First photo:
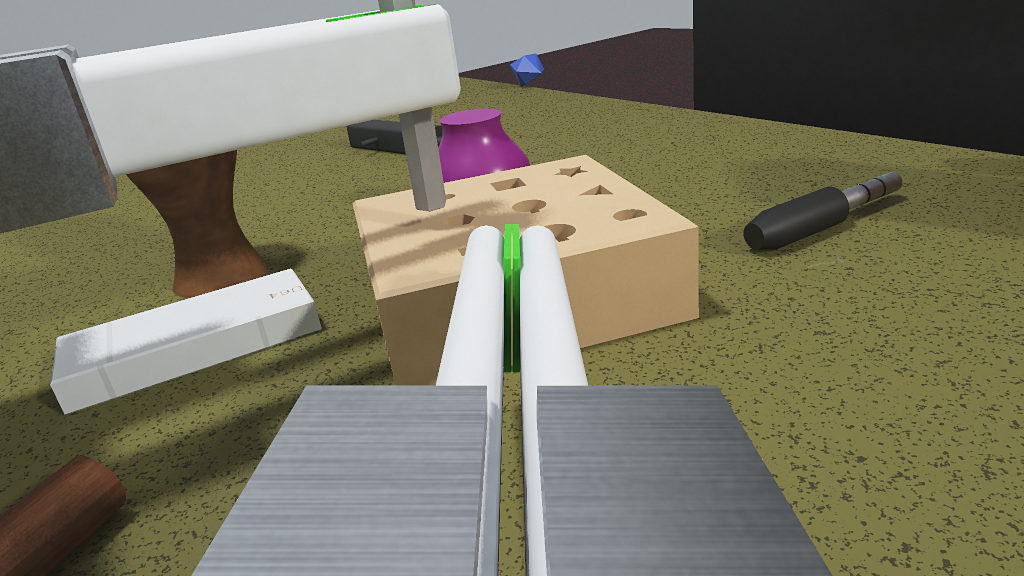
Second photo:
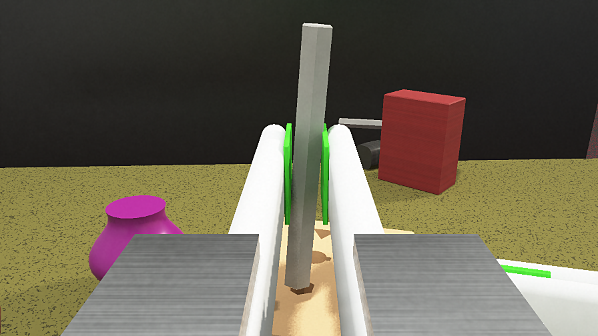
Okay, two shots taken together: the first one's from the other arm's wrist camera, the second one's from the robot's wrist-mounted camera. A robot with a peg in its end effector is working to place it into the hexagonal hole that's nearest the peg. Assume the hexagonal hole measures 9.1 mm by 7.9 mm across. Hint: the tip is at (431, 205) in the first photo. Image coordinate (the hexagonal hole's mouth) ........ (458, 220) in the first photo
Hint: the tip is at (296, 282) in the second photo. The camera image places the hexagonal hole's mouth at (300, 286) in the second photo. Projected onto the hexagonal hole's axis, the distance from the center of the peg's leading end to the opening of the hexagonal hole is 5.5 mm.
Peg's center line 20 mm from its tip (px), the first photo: (418, 130)
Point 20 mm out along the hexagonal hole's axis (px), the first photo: (446, 146)
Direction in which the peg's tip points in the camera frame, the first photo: [0.10, 0.87, 0.48]
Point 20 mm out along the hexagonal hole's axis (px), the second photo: (302, 230)
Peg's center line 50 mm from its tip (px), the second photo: (309, 123)
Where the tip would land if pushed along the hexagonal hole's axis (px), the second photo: (296, 298)
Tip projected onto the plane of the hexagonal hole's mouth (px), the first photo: (435, 225)

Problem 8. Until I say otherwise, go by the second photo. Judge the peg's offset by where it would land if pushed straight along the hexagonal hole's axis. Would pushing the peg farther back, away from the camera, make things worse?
No

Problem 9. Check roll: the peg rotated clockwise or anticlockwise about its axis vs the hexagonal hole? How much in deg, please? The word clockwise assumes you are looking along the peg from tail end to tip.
Anticlockwise, 13°

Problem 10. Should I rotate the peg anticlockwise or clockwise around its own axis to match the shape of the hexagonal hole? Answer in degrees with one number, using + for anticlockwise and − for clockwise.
-13

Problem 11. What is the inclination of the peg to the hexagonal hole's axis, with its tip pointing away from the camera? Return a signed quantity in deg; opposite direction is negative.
1

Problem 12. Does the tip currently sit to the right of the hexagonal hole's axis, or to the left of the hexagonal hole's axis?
Left

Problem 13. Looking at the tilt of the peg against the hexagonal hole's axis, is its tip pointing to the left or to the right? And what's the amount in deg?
Left, 3°

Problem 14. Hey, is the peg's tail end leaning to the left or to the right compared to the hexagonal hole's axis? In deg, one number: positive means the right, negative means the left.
3
